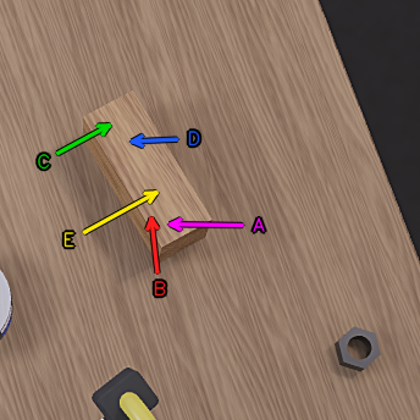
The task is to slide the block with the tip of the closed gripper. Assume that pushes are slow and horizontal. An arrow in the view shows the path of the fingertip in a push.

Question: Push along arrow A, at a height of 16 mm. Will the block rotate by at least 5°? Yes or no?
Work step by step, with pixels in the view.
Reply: The push goes from [241, 225] to [170, 224].
In the view, it goes mostly left.
The center of mass is at [145, 177]. Projected to the push's height, it's at [144, 182].
The push's line passes below the center of mass.
Pushing left, below the center of mass, turns it clockwise.
Answer: Yes
